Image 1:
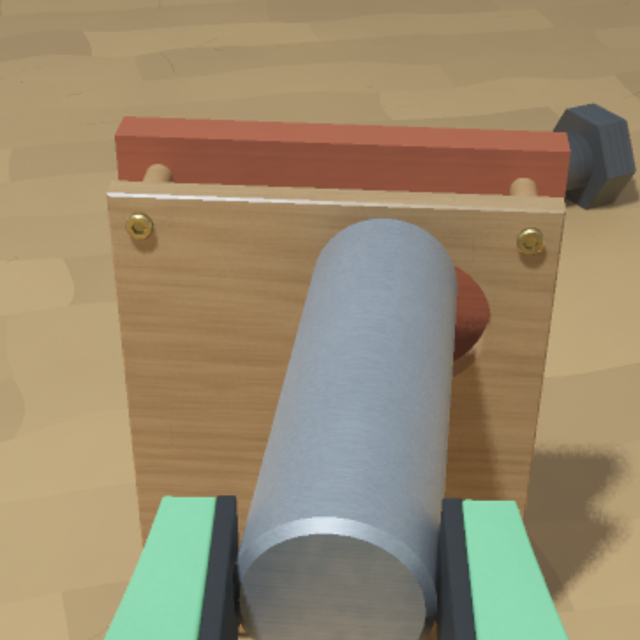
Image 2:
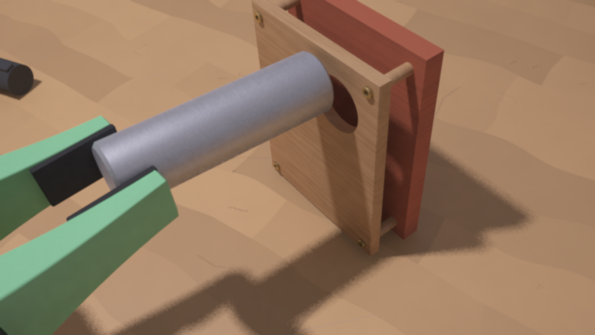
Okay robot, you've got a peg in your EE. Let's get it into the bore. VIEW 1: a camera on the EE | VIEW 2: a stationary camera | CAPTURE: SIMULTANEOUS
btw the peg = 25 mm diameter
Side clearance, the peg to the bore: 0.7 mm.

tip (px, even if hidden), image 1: (385, 283)
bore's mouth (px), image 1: (417, 323)
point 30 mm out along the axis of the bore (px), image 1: (416, 416)
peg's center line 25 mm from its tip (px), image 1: (373, 354)
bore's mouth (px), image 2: (335, 103)
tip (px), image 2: (316, 80)
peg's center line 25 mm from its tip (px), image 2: (261, 106)
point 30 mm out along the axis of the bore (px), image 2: (275, 138)
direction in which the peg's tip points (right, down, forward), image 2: [0.82, -0.43, 0.38]
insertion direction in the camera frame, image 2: [0.79, -0.48, 0.39]
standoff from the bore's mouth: 4.6 mm
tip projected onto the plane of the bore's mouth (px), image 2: (325, 75)
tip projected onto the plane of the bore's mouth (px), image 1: (385, 270)
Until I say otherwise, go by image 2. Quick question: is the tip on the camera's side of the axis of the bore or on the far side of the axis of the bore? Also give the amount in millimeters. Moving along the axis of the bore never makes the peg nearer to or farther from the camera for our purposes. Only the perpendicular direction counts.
3.3 mm to the camera's side
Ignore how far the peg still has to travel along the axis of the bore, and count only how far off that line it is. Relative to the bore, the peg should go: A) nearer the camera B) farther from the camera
B
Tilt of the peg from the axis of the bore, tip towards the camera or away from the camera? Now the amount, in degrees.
1 degree towards
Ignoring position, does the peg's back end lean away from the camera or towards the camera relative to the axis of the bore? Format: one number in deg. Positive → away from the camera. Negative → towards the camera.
+1
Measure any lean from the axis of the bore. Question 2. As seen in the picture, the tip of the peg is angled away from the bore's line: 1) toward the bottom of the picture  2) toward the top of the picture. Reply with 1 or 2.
1
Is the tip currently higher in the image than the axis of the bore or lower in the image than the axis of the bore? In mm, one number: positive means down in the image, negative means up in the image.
-11.6
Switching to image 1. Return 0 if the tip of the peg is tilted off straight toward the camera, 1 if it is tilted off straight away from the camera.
1
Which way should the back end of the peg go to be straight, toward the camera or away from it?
Away from the camera, by 2°.
